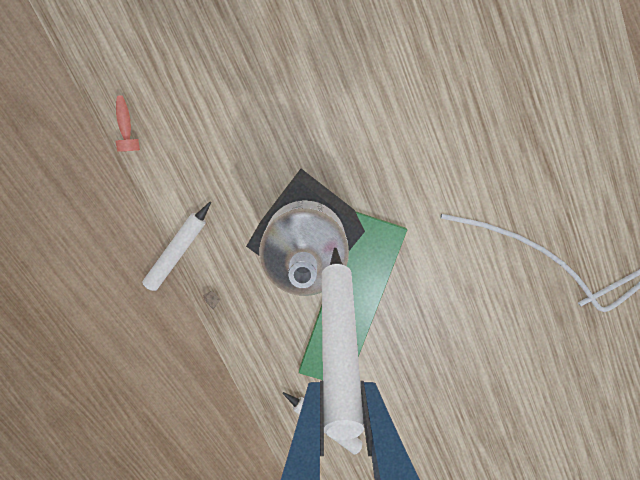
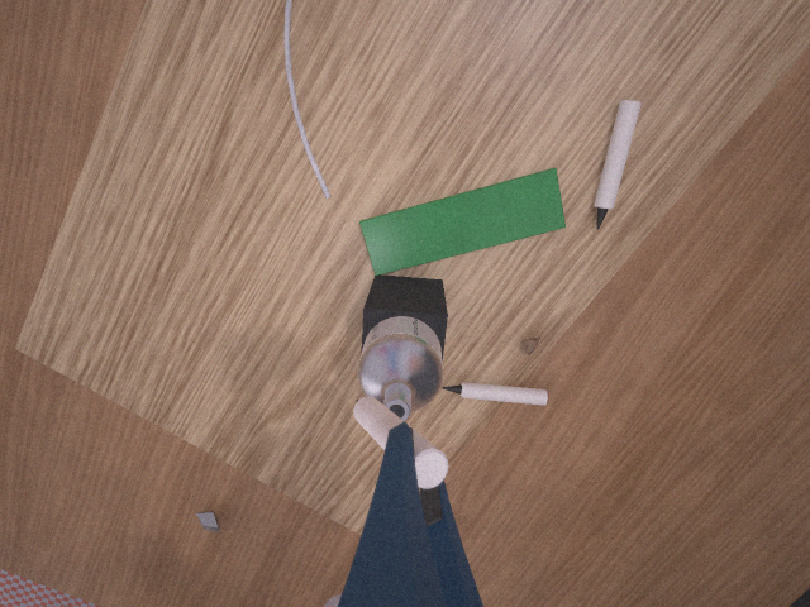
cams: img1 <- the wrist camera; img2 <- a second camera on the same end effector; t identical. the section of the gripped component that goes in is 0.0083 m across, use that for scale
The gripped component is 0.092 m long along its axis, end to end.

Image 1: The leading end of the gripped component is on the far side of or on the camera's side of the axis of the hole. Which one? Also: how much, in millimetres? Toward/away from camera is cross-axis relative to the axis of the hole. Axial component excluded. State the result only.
13.5 mm to the camera's side
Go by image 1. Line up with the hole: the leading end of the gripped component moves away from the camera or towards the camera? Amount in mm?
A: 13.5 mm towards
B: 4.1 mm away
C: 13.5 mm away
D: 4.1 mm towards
C
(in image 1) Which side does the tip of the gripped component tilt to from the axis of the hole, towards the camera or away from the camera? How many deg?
29° towards
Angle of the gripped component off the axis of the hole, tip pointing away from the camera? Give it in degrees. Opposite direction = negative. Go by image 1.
-29
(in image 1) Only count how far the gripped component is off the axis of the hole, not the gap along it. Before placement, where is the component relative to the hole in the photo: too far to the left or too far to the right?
It's too far to the right.
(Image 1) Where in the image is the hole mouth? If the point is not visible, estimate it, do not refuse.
[302, 275]
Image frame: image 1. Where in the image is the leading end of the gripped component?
[335, 248]
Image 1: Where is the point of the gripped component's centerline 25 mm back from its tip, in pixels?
[337, 286]
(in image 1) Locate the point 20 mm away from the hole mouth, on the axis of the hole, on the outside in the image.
[301, 288]
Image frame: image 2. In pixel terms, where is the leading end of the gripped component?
[357, 401]
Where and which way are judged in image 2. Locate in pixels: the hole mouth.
[396, 411]
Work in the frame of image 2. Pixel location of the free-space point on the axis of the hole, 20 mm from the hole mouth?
[394, 434]
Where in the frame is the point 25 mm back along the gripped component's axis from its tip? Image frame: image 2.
[371, 414]
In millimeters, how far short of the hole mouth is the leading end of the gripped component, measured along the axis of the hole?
0.5 mm
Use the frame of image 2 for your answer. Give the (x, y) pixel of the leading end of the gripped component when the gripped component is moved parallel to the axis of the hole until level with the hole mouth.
[357, 400]
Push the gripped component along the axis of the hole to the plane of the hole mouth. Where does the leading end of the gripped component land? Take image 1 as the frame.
[335, 248]
